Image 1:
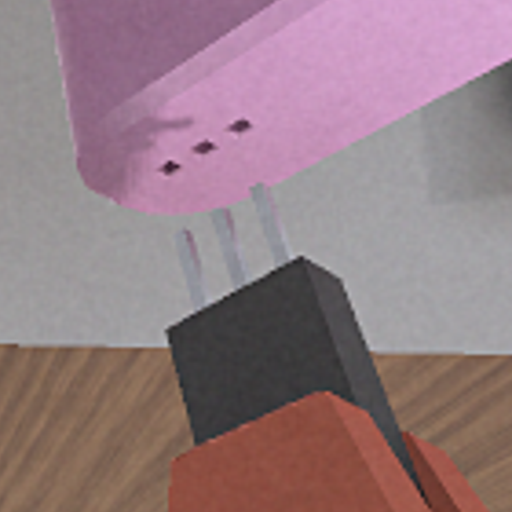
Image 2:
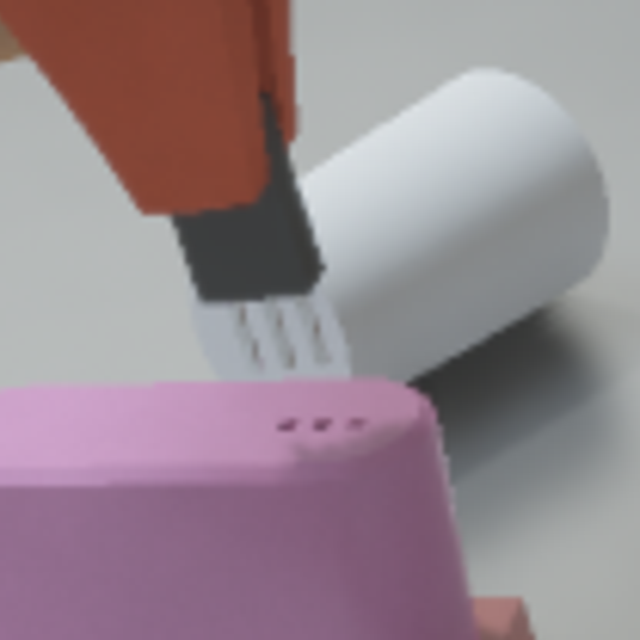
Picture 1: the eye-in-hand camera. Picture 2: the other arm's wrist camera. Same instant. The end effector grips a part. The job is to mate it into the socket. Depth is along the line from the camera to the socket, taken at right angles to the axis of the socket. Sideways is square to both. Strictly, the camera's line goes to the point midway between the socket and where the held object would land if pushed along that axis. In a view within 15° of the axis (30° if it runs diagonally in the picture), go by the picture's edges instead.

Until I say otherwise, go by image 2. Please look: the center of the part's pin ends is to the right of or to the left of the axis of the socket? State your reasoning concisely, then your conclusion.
Leading end at (289, 366), socket at (321, 424)
Gap along the axis ≈ 7.4 mm
Pushed straight in, it lands at (304, 433)
Its miss has a component of 18.3 px to the left
Scale that way ≈ 10.38 px/mm
Offset = 18.3 / 10.38 = 1.8 mm
So: Left
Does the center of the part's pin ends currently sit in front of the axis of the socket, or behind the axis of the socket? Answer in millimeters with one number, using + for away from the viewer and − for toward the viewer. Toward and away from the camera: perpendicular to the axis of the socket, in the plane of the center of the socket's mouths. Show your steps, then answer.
Image 2: leading end at (289, 366), socket at (321, 424)
Image 1: leading end at (219, 211), socket at (203, 149)
Let g be the gap along the axis, d the offset away from image 2's camera, and s the offset to the right in image 2
s ≈ -1.8 mm
In image 2 it looks 6.0 mm out along the axis: 0.89 g + 0.46 d = 6.0
In image 1 it looks 0.1 mm across the axis (right is positive): 0.81 d - 0.59 s = 0.1
Solving: g = 7.4 mm, d = -1.2 mm
So: -1.2
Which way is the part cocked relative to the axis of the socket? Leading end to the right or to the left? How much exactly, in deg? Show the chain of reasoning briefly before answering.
Leading end at (289, 366)
10 mm back along its center line: (259, 275)
If it were straight, that would be at (269, 272)
The difference has a component of 10.6 px to the left
At about 10.68 px/mm, that's 10.6 / 10.68 = 1.0 mm
Its rear end leans asin(1.0 / 10) = 6° that way, so its leading end points to the right
So: 6° right
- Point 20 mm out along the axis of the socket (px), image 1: (258, 371)
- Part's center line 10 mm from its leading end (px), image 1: (254, 319)
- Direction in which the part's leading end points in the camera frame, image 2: [0.28, 0.81, 0.52]
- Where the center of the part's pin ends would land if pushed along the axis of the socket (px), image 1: (201, 135)
